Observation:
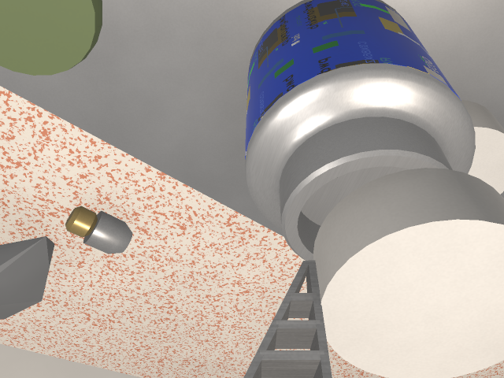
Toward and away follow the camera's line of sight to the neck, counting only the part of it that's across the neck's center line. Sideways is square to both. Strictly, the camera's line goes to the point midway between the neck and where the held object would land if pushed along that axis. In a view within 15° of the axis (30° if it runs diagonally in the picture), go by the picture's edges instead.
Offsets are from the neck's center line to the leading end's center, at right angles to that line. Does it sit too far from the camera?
Yes.

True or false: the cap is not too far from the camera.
False

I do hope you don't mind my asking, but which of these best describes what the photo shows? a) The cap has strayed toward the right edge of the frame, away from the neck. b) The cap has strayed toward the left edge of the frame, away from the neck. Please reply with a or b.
a

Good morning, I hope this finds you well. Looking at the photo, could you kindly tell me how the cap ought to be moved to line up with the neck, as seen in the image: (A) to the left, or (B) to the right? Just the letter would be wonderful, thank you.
A

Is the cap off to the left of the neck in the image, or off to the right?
It's off to the right.

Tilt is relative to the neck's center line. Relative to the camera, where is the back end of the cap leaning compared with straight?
Toward the camera

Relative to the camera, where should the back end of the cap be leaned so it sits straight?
Away from the camera
